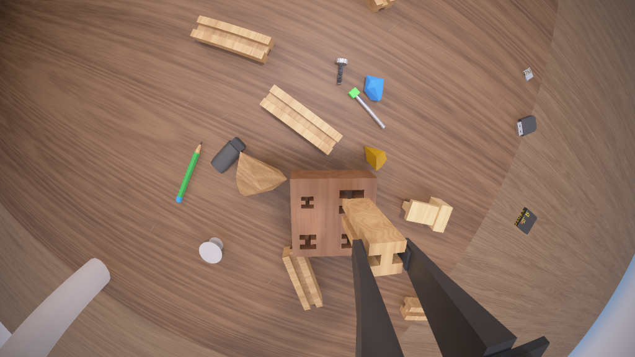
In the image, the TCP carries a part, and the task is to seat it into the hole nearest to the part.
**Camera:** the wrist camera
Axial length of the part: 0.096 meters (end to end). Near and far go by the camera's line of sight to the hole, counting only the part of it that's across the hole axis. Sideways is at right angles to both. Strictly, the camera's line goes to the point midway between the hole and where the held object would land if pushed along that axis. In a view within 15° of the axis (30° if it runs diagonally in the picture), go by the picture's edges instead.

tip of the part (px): (355,211)
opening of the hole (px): (351,201)
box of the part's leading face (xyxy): [341, 198, 368, 224]
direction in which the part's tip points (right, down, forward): [-0.10, -0.24, 0.96]
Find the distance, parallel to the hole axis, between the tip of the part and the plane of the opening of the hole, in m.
Unclear at this size: about 0.014 to 0.045 m. A closer look would settle it.
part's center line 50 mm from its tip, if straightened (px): (365,232)
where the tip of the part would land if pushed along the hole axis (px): (351,202)
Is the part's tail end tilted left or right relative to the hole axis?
right
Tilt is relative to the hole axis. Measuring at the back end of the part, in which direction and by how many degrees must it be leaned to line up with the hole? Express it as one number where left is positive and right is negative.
+2.9°
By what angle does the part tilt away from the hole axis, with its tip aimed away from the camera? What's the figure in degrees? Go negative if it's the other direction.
-1.6
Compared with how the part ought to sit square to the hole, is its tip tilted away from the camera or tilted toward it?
Toward it
